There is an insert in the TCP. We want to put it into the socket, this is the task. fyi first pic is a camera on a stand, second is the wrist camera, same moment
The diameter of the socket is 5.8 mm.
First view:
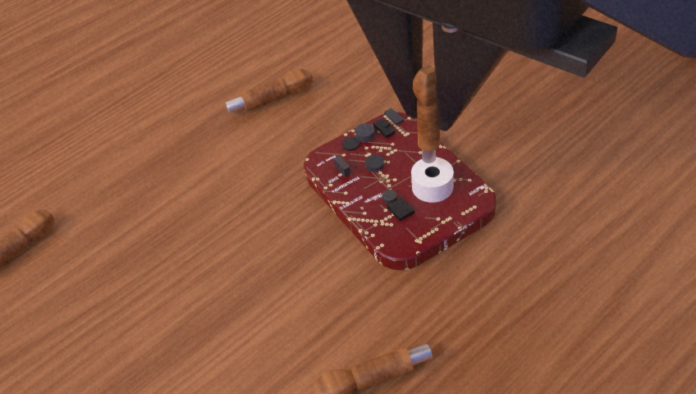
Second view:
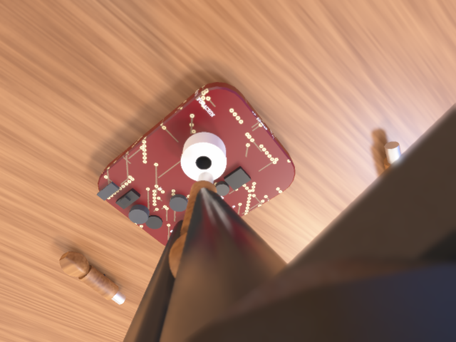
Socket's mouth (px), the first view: (432, 171)
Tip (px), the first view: (429, 159)
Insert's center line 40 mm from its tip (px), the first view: (428, 70)
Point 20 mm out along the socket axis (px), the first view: (431, 133)
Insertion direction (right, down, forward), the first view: [0.08, 0.66, 0.74]
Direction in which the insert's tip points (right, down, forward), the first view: [0.07, 0.70, 0.71]
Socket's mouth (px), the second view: (203, 162)
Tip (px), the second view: (206, 178)
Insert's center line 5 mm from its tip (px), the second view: (204, 186)
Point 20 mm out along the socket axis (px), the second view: (200, 197)
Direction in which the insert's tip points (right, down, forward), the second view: [0.03, -0.52, 0.85]
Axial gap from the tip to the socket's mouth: 8 mm
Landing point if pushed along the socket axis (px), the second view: (206, 165)
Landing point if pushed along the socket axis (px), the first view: (429, 174)
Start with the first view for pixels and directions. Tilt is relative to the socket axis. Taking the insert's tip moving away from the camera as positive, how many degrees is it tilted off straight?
-3°
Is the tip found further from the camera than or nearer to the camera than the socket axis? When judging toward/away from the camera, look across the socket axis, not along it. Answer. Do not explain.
Nearer
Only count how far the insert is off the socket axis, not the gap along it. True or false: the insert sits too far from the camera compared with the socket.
False
